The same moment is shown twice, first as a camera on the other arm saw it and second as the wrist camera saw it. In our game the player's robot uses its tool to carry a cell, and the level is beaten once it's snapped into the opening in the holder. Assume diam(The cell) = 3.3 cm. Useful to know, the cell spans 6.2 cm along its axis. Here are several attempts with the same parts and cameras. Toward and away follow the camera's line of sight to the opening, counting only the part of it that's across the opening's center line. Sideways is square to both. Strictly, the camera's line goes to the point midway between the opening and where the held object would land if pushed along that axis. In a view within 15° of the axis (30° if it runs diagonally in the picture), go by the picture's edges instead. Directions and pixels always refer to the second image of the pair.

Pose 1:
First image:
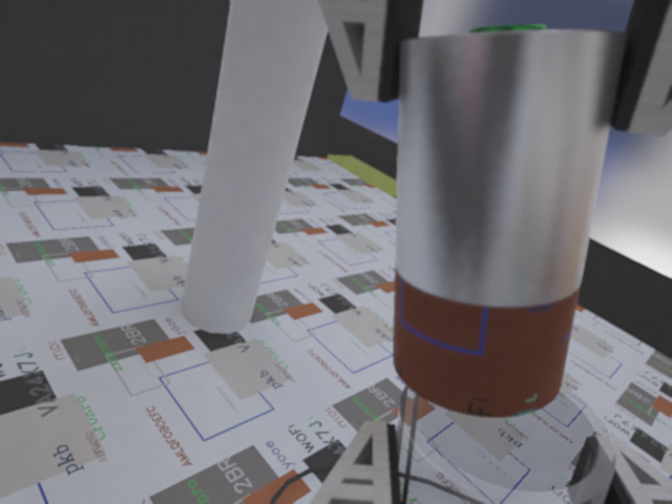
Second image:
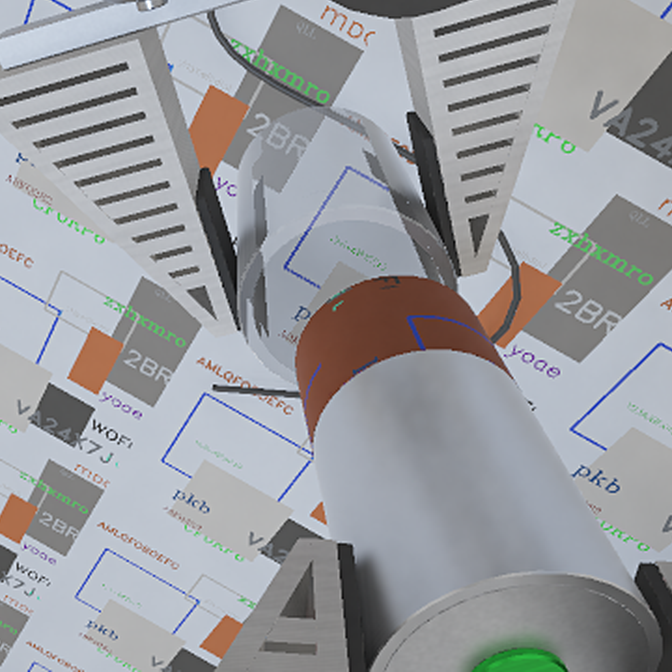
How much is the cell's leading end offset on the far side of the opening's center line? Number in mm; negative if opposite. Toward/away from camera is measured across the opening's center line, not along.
+7.9
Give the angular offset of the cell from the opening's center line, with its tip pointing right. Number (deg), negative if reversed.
-3.1
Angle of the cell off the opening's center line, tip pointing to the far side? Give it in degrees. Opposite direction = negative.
-1.4
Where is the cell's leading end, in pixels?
(388, 355)
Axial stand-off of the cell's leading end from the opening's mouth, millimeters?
6.3 mm

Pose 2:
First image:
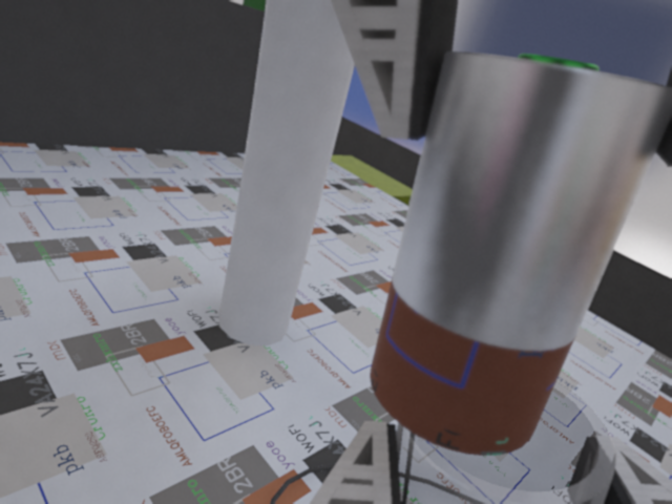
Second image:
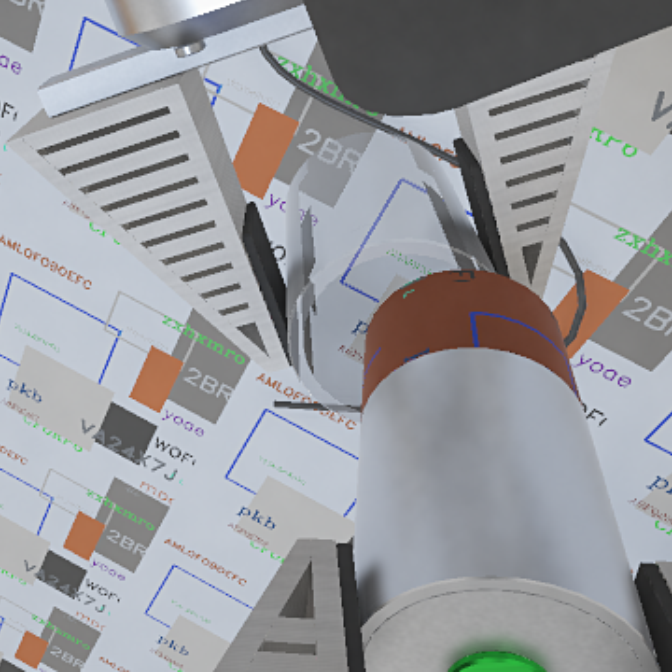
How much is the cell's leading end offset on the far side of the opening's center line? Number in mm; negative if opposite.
+3.6
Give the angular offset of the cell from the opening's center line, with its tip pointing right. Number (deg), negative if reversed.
+7.7
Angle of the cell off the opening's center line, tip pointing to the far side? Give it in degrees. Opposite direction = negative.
-0.5
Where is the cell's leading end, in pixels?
(461, 349)
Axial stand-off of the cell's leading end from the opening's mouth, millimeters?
2.3 mm

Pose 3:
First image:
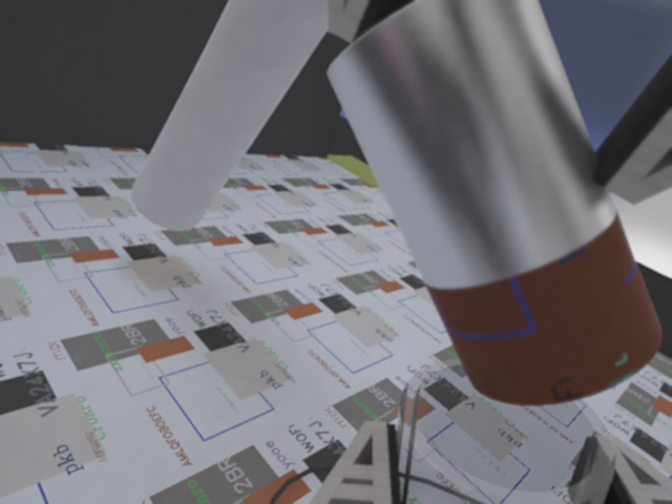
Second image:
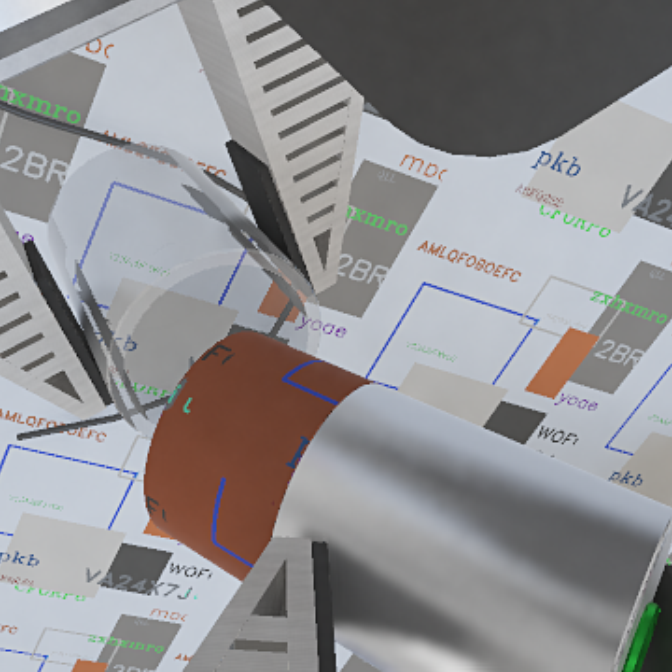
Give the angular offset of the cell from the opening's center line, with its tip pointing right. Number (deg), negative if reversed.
-27.1
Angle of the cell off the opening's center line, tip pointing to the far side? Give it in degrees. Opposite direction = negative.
-13.8
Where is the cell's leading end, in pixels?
(216, 431)
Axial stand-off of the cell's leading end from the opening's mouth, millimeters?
16.0 mm
